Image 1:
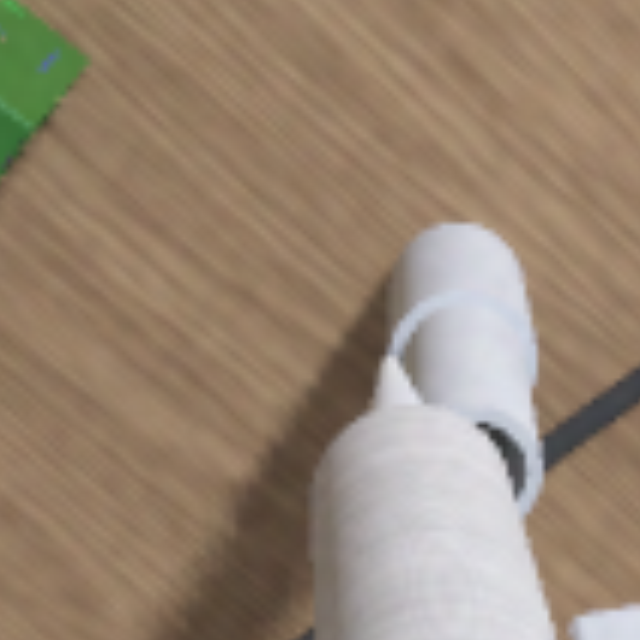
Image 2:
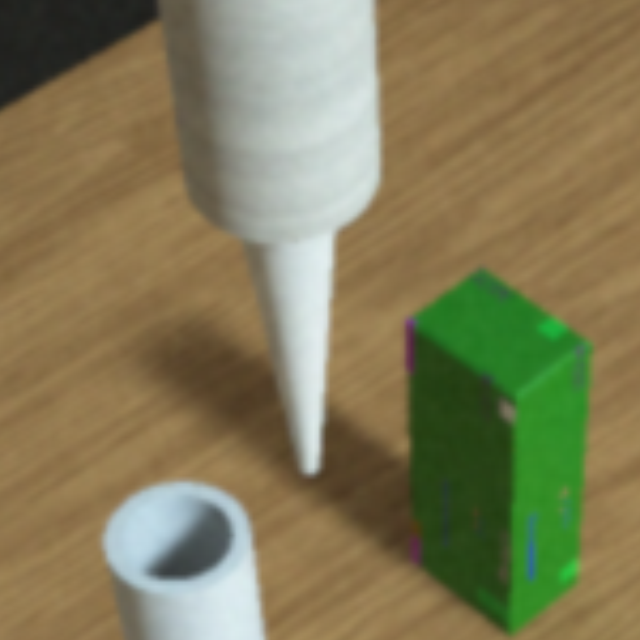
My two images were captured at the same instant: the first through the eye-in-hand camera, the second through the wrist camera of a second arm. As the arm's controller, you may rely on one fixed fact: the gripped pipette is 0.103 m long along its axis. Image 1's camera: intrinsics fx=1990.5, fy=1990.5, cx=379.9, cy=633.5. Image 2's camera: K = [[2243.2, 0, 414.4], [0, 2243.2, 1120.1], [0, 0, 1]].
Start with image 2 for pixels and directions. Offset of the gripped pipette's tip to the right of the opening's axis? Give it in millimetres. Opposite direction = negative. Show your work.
Tip at (308, 466), opening at (177, 537)
Gap along the axis ≈ 2.2 mm
Pushed straight in, it lands at (309, 479)
Its miss has a component of 138.4 px right
Scale that way ≈ 8.57 px/mm
Offset = 138.4 / 8.57 = 16.1 mm
Answer: 16.1
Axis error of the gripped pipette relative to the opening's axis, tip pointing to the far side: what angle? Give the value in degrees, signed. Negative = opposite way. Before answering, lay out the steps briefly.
If it were straight, the gripped pipette would be seen about 44° from end-on
It's seen about 41° from end-on
Its tail end leans 44 - 41 = 3° to the near side, so its tip points to the far side
Answer: 3
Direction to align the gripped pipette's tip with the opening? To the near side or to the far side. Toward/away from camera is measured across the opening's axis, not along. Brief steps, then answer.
Image 2: tip at (308, 466), opening at (177, 537)
Image 1: tip at (389, 365), opening at (473, 472)
Let g be the gap along the axis, d the offset away from image 2's camera, and s the offset to the right in image 2
s ≈ 16.2 mm
In image 2 it looks 5.8 mm out along the axis: 0.68 g + 0.73 d - 0.03 s = 5.8
In image 1 it looks -8.6 mm across the axis (right is positive): -0.99 d - 0.13 s = -8.6
Solving: g = 2.2 mm, d = 6.6 mm
Answer: near side
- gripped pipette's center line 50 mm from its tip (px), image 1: (415, 526)
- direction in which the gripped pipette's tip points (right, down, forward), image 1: [-0.04, -0.42, 0.90]
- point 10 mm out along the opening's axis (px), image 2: (167, 475)
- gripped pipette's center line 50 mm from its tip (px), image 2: (276, 113)
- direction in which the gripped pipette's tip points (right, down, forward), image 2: [0.02, 0.41, 0.91]
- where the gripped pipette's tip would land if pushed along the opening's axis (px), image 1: (389, 360)
